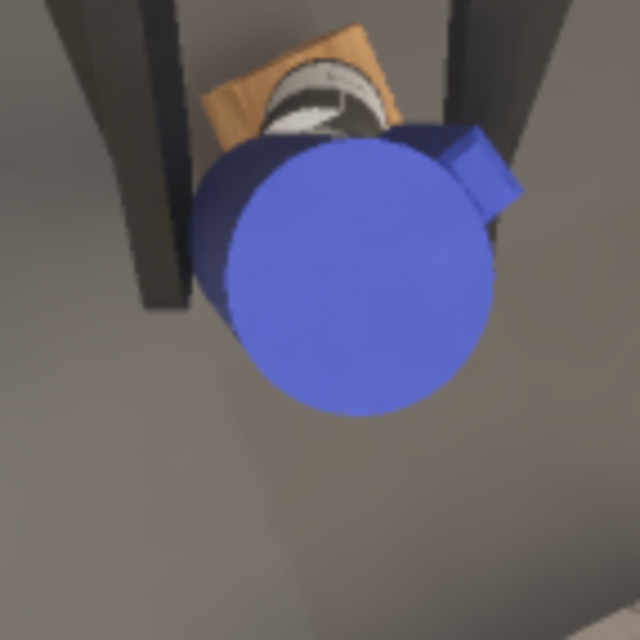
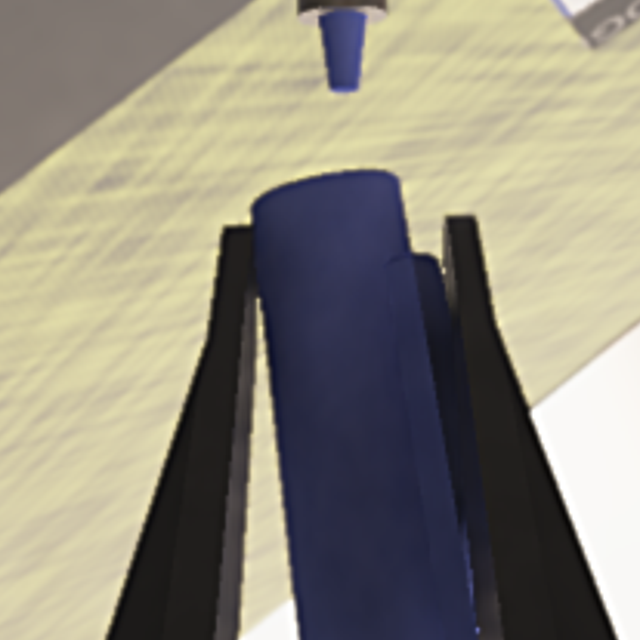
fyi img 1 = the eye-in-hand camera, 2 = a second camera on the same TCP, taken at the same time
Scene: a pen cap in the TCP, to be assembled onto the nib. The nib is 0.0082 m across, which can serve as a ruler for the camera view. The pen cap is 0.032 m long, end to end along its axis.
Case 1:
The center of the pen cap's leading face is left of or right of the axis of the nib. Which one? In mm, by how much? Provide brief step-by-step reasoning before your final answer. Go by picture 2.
Leading end at (324, 190), nib at (344, 90)
Gap along the axis ≈ 7.4 mm
Pushed straight on, it lands at (323, 91)
Its miss has a component of 21.2 px left
Scale that way ≈ 12.48 px/mm
Offset = 21.2 / 12.48 = 1.7 mm
Answer: left, 1.7 mm
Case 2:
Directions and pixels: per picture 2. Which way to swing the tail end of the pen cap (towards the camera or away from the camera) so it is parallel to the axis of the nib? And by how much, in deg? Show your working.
If it were straight, the pen cap would be seen about 83° from end-on
It's seen about 78° from end-on
Its tail end leans 83 - 78 = 5° towards the camera, so its leading end points away from the camera
Answer: away, 5°
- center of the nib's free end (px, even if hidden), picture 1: (316, 220)
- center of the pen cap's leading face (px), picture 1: (285, 236)
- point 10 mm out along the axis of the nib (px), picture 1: (313, 246)
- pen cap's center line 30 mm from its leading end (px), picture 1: (355, 276)
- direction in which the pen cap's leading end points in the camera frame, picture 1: [-0.14, -0.31, 0.94]
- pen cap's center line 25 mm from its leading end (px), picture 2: (380, 584)
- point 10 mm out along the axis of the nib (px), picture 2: (347, 226)
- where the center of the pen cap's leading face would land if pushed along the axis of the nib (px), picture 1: (289, 218)
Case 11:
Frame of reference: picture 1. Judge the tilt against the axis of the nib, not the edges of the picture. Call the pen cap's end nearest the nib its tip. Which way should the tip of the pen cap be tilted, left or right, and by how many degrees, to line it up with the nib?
Right, 8 degrees
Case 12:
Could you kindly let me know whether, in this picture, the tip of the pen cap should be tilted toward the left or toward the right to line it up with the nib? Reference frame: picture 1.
The tip should be tilted toward the right.
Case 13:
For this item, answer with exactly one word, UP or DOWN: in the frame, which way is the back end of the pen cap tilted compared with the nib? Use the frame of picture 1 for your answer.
UP
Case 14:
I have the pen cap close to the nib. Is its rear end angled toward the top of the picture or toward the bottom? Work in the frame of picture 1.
Top
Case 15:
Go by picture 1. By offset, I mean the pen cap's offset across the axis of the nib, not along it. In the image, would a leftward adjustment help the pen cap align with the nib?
No
